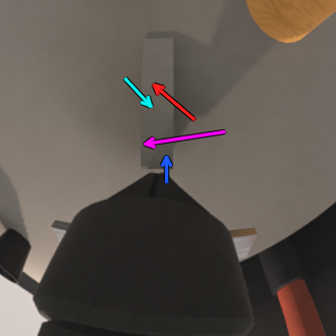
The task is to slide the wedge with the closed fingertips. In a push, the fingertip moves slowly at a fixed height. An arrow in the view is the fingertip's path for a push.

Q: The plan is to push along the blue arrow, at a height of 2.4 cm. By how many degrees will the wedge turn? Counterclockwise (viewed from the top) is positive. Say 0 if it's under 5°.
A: 0
